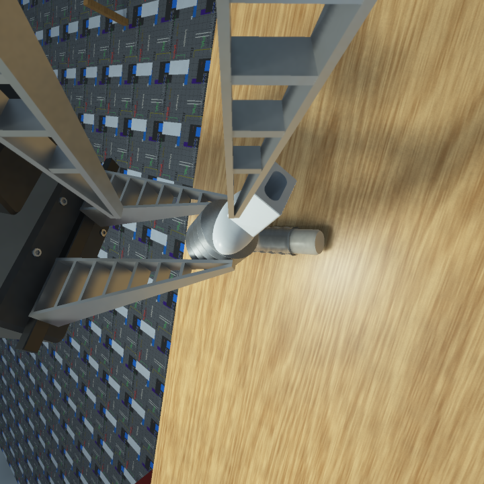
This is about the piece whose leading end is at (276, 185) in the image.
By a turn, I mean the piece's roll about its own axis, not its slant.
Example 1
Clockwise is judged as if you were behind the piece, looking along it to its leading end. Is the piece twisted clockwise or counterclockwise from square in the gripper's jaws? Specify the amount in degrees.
19° counterclockwise

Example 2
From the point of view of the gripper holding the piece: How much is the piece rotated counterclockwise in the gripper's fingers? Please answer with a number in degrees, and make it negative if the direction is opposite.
19
